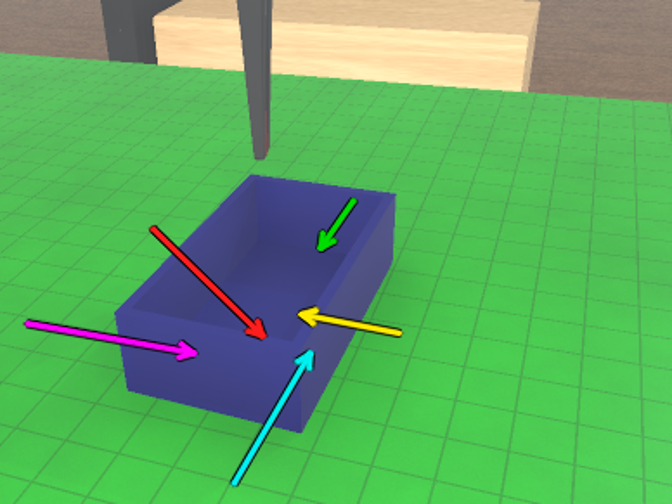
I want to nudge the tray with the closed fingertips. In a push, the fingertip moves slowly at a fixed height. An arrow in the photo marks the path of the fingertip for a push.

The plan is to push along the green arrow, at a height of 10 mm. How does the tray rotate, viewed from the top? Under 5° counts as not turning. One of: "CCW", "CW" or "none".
none
